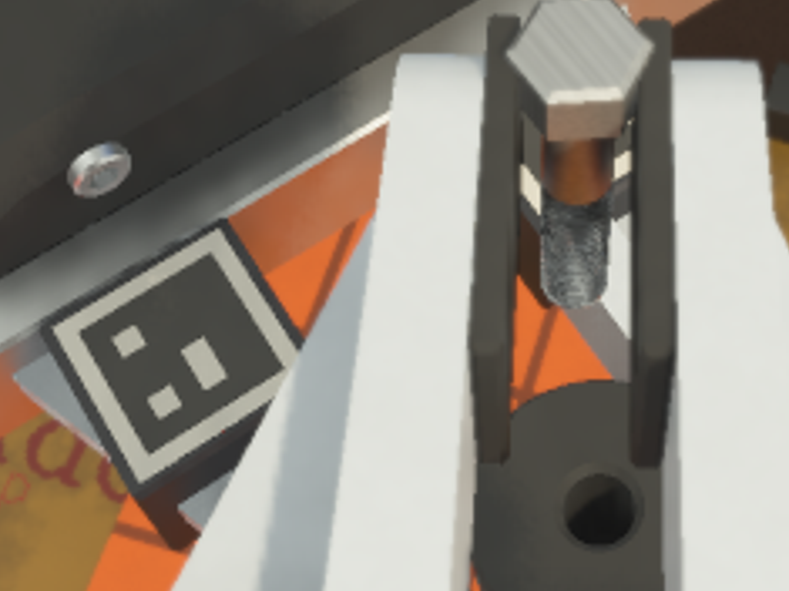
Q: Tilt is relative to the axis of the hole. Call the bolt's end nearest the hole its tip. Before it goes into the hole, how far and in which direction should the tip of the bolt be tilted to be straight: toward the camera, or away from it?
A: 2° away from the camera
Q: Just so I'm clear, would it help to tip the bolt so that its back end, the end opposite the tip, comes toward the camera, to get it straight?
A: Yes
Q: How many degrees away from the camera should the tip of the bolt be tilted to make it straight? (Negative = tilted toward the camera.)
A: 2°
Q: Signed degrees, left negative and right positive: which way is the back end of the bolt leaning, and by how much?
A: +4°
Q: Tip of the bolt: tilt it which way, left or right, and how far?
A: 4° to the right
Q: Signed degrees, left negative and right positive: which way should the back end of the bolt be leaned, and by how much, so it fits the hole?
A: -4°
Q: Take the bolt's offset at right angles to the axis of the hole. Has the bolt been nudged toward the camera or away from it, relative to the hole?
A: Away from it
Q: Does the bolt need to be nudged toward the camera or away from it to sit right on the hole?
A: Toward it
